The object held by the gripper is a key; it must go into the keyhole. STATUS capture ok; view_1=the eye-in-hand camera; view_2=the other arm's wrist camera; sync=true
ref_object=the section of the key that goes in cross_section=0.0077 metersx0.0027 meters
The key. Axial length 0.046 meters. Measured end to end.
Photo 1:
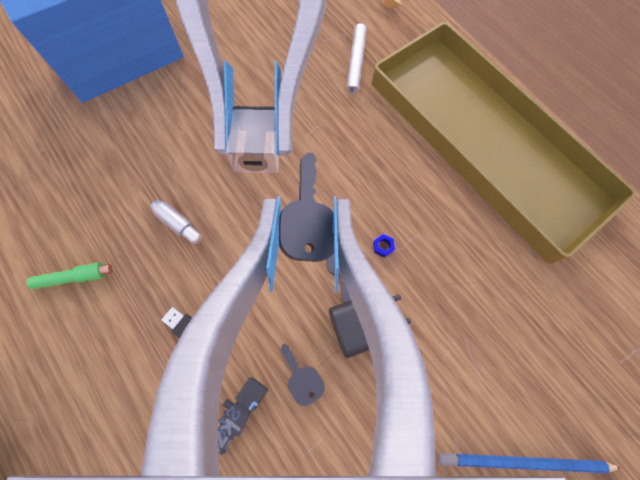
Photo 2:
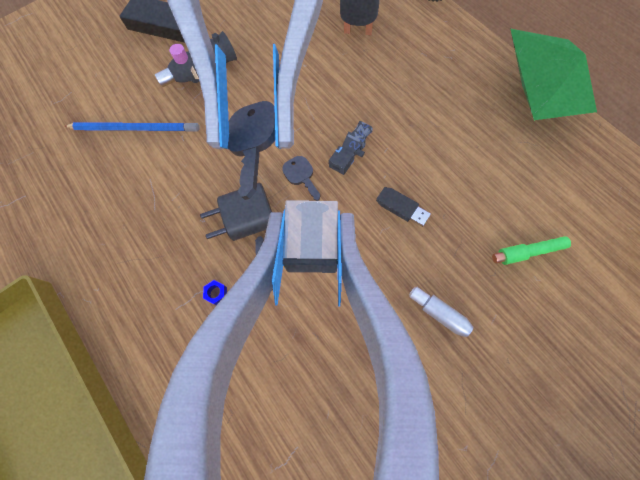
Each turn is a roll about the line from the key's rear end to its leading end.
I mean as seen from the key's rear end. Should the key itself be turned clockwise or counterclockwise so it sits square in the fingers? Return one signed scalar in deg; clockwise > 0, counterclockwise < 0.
-21
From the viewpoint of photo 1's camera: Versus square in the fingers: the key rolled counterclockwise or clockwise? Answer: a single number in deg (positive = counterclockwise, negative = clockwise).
-21
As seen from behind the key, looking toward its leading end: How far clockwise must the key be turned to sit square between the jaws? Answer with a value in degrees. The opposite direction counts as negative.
-21
